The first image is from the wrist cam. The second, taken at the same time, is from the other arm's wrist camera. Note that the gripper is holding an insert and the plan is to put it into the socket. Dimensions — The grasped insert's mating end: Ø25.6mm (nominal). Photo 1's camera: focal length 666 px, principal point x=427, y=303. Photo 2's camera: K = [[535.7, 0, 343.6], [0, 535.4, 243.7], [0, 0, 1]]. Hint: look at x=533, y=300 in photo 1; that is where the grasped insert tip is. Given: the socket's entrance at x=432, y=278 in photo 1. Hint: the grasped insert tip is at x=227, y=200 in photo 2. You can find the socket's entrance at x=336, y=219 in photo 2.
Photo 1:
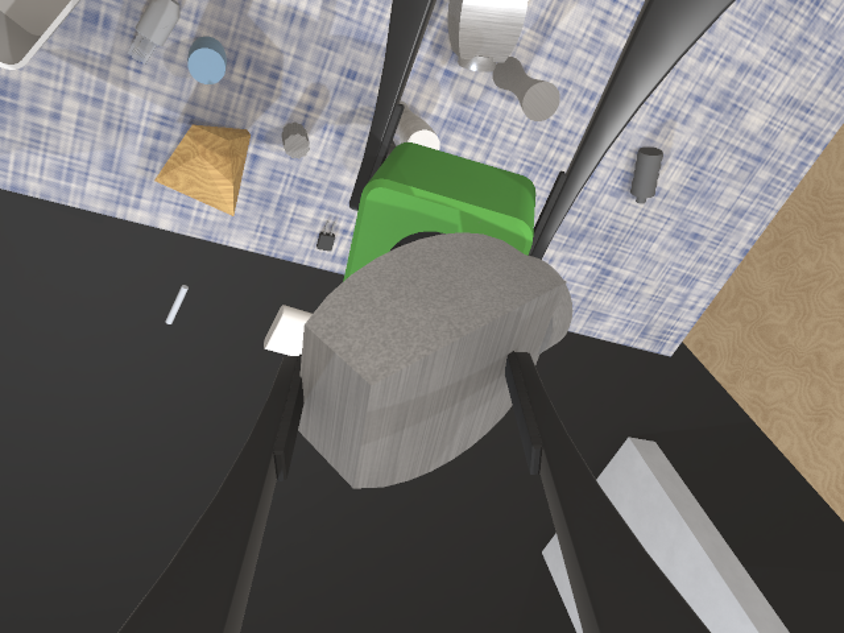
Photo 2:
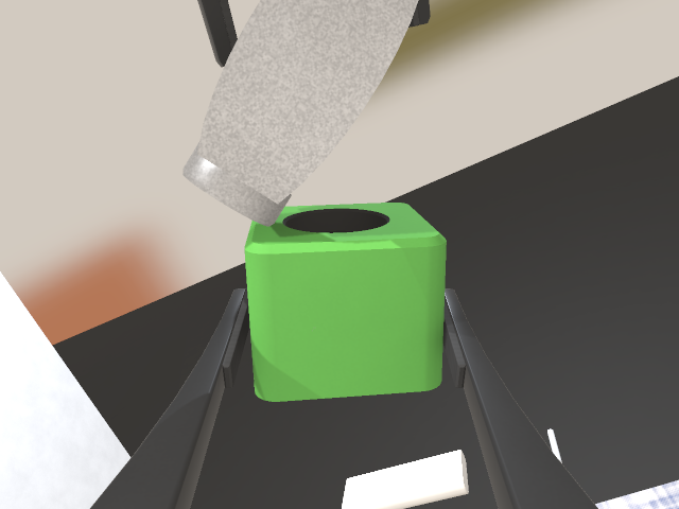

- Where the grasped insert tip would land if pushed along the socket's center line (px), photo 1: x=534, y=287

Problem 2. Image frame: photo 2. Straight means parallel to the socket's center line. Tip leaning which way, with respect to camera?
Toward the camera.

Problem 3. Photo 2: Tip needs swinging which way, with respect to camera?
Away from the camera.

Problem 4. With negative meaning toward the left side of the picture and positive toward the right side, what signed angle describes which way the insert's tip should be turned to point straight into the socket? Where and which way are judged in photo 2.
+35°

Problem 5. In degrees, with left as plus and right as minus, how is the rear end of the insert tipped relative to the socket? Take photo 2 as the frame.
-35°
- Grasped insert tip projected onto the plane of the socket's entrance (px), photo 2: x=229, y=229
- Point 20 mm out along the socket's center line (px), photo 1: x=420, y=313

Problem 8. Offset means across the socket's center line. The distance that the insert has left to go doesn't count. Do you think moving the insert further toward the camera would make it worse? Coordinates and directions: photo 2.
Yes
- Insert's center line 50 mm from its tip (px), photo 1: x=394, y=374
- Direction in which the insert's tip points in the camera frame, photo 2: [-0.53, 0.84, 0.05]
